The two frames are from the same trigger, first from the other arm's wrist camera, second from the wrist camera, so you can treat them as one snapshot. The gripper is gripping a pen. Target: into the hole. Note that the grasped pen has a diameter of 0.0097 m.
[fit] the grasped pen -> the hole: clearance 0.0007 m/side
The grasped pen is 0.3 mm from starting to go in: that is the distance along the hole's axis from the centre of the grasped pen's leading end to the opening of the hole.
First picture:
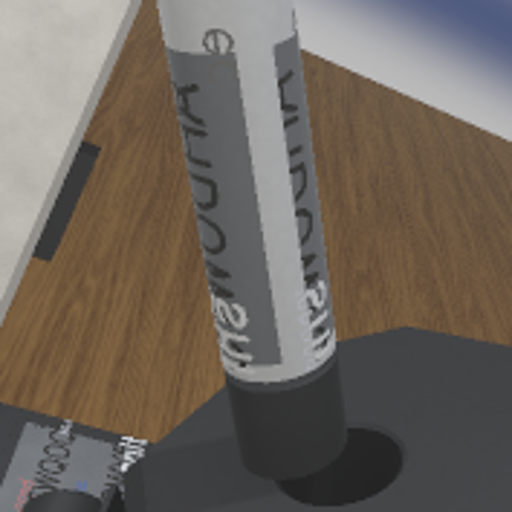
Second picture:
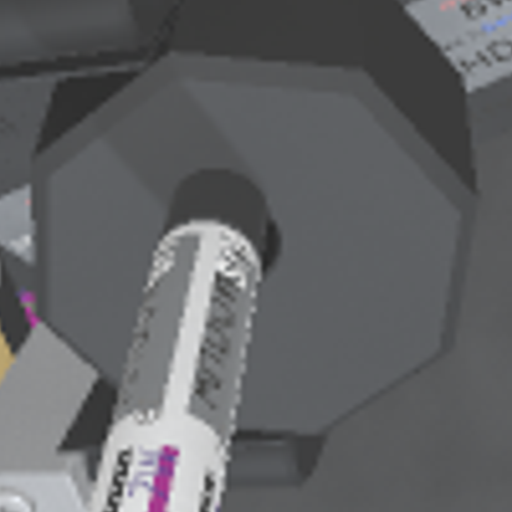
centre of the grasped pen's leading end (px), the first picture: (295, 451)
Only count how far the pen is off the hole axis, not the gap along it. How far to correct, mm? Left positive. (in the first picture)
-3.9 mm
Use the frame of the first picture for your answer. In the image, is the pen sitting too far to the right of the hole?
No
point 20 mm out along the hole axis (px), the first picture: (321, 263)
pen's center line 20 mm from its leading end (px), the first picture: (266, 260)
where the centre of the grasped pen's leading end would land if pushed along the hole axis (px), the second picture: (220, 204)
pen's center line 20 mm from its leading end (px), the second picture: (195, 319)
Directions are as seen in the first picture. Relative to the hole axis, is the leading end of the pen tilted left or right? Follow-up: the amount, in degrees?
1 deg right
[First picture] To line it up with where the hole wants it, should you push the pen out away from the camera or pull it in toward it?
Pull in
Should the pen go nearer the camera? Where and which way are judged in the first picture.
Yes
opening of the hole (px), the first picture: (340, 461)
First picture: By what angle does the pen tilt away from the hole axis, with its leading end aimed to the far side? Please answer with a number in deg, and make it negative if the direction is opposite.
2
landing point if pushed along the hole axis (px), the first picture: (295, 454)
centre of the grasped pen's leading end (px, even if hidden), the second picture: (220, 206)
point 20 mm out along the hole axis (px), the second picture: (210, 358)
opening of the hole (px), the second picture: (223, 243)
